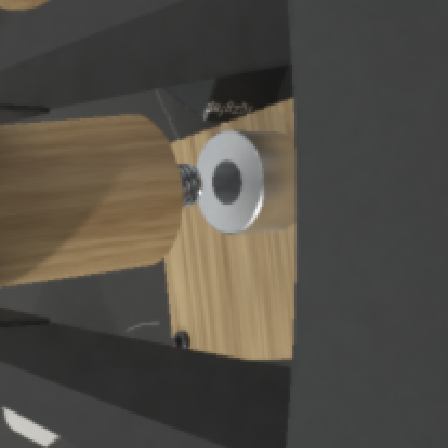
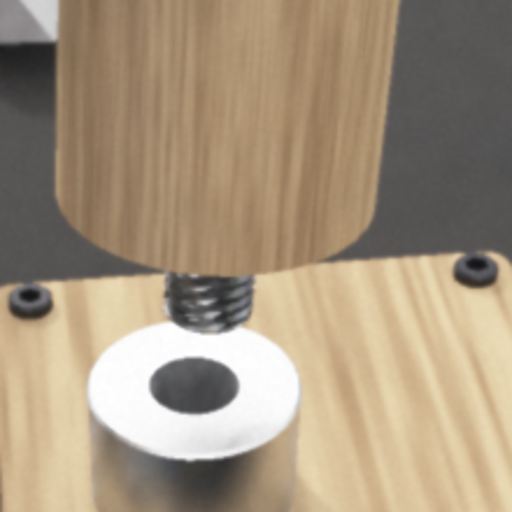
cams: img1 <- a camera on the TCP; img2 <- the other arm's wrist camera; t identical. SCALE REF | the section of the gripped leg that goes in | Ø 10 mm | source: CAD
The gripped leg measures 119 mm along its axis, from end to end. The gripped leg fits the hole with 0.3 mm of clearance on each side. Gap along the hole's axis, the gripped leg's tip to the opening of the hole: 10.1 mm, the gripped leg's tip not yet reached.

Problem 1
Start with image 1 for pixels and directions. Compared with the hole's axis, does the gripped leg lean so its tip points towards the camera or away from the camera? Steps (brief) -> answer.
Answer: If it were straight, the gripped leg would be seen about 50° from end-on
It's seen about 53° from end-on
Its rear end leans 53 - 50 = 3° away from the camera, so its tip points towards the camera
Answer: towards

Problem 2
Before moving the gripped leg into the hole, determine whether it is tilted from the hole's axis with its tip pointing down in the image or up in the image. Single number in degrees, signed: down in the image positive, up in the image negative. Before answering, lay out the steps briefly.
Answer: Tip at [190, 184]
30 mm back along its center line: [77, 197]
If it were straight, that would be at [79, 186]
The difference has a component of 10.4 px down in the image
At about 4.79 px/mm, that's 10.4 / 4.79 = 2.2 mm
Its rear end leans asin(2.2 / 30) = 4° that way, so its tip points up in the image
Answer: -4

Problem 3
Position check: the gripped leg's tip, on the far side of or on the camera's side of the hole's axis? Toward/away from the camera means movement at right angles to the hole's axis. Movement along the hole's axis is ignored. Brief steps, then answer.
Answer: Image 1: tip at [190, 184], hole at [226, 182]
Image 2: tip at [207, 312], hole at [194, 385]
Let g be the gap along the axis, d the offset away from image 1's camera, and s the offset downward in image 1
s ≈ 0.2 mm
In image 1 it looks 8.4 mm out along the axis: 0.74 g + 0.67 d = 8.4
In image 2 it looks 1.4 mm across the axis (right is positive): 1.0 d + 0.04 s = 1.4
Solving: g = 10.1 mm, d = 1.4 mm
Answer: far side
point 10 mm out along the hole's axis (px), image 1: [194, 183]
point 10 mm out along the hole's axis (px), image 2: [195, 313]
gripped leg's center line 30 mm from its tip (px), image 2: [224, 50]
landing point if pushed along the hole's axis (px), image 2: [206, 384]
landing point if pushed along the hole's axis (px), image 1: [222, 183]

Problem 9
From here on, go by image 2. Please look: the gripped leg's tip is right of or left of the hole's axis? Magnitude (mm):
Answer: right, 1.4 mm

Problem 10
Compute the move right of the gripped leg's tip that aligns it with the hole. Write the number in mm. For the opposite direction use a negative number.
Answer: -1.4
